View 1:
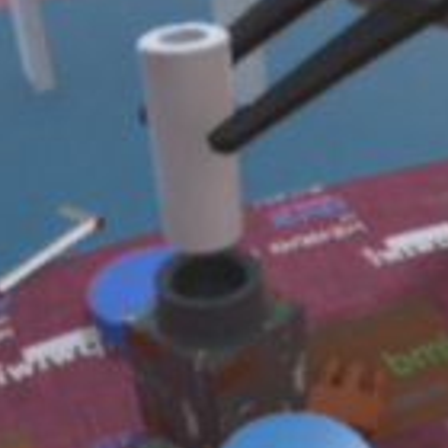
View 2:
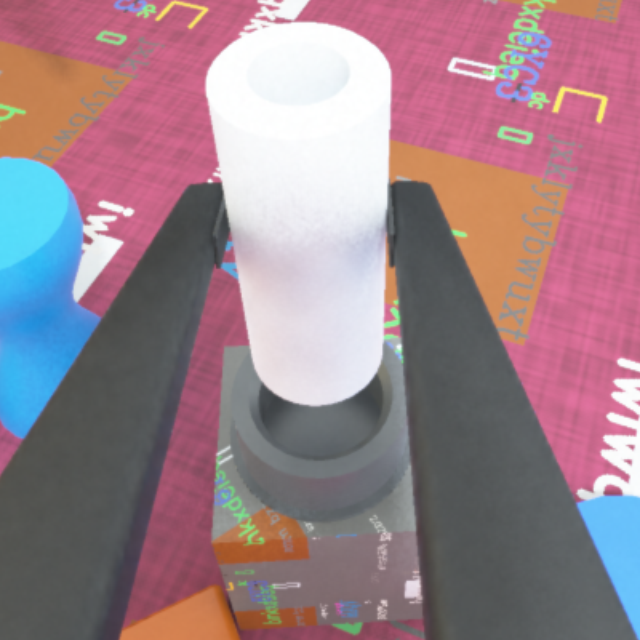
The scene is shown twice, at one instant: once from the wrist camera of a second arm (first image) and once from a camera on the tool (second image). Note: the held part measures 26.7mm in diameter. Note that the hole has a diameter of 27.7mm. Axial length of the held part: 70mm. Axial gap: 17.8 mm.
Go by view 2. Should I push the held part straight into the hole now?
Yes. It's lined up and straight, so guide it straight in.
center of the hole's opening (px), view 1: (207, 272)
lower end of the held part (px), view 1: (203, 231)
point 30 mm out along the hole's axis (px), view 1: (199, 200)
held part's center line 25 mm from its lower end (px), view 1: (196, 167)
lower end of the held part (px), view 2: (317, 346)
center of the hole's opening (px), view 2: (320, 392)
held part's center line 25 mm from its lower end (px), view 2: (312, 269)
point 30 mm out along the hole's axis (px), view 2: (315, 311)
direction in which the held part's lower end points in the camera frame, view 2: [0.01, 0.71, 0.71]
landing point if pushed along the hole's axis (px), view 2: (320, 392)
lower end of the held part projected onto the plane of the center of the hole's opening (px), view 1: (207, 272)
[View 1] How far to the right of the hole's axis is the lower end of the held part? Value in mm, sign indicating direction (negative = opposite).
0.0
